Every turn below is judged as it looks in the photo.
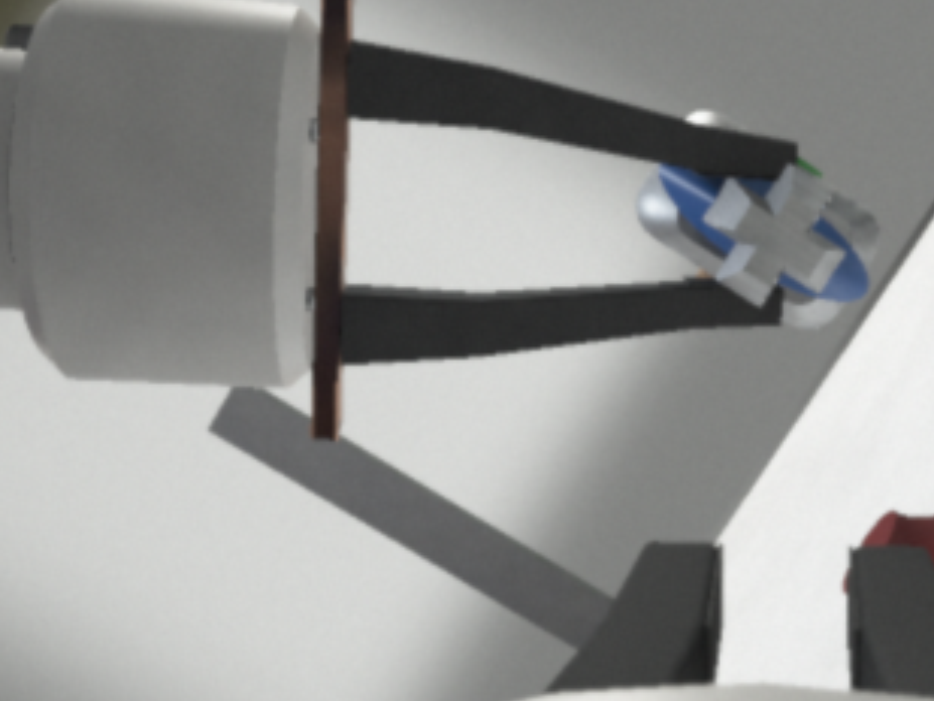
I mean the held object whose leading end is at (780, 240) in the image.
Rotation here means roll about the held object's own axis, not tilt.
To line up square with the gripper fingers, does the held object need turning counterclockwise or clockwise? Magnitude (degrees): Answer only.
Counterclockwise, 28 degrees
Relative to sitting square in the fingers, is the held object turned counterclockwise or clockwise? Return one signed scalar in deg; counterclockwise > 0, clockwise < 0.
-28
